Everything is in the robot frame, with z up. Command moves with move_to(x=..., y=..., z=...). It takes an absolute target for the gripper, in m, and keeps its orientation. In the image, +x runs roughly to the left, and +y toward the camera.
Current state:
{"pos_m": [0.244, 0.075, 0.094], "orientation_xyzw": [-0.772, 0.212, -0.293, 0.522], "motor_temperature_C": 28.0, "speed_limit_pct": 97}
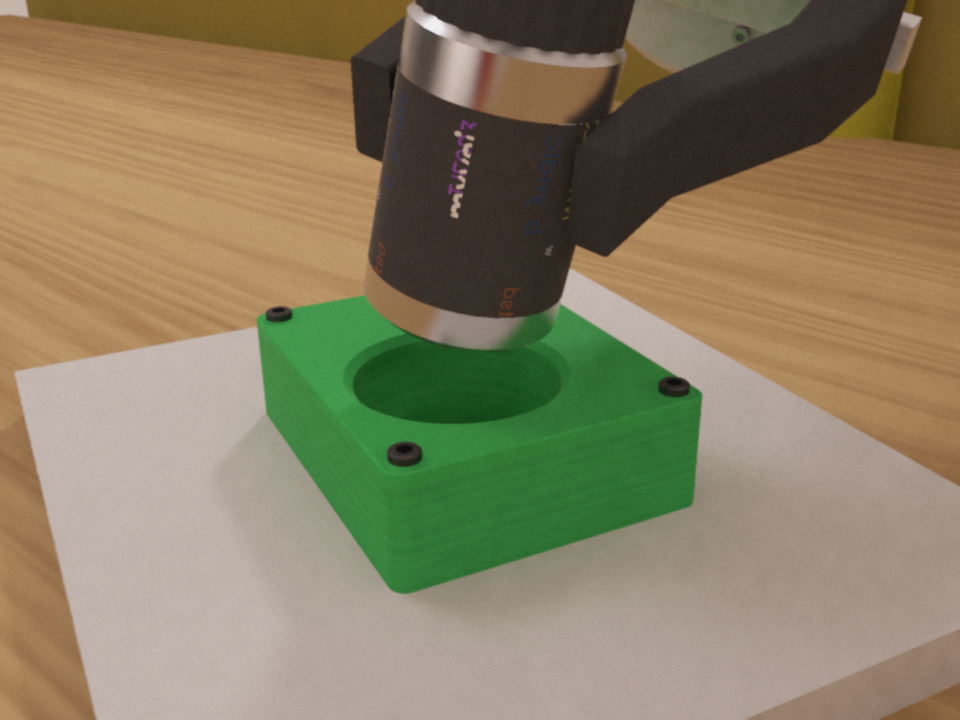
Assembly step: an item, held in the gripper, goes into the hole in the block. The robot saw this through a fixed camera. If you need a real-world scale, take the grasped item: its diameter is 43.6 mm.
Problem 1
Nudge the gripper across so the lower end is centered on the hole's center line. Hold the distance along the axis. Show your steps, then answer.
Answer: Now at [0.244, 0.075, 0.094]
Move by [0.001, 0.001, 0.000]
x: 0.244 + 0.001 = 0.245
y: 0.075 + 0.001 = 0.076
z: 0.094 + 0.000 = 0.094
Answer: move_to(x=0.245, y=0.076, z=0.094)

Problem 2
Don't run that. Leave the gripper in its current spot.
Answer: move_to(x=0.244, y=0.075, z=0.094)
